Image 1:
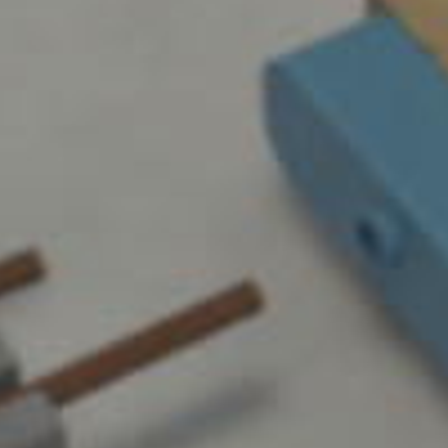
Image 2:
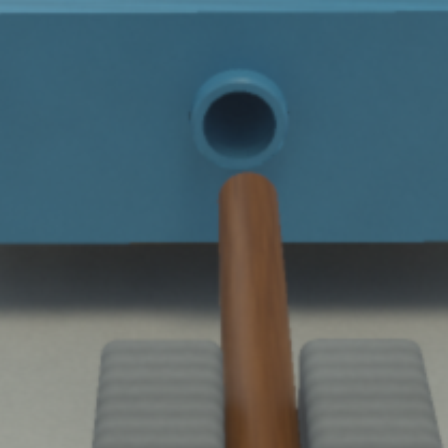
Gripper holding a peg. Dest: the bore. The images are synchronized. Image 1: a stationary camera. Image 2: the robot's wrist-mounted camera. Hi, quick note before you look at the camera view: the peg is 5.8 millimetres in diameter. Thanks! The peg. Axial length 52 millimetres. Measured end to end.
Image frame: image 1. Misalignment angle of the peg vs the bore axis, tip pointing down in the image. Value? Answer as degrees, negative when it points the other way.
0
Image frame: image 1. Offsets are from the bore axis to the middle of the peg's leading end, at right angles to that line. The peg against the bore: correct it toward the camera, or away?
away
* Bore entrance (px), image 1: (370, 242)
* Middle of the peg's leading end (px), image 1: (255, 295)
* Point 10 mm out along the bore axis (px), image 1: (316, 268)
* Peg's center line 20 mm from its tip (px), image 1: (143, 348)
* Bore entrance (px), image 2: (239, 125)
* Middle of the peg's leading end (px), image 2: (247, 199)
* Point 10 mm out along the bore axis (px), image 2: (241, 162)
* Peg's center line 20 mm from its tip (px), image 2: (253, 295)
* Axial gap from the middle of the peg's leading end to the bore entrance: 21.4 mm
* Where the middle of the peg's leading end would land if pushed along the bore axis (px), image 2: (243, 117)
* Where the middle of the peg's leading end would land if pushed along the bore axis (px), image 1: (371, 239)
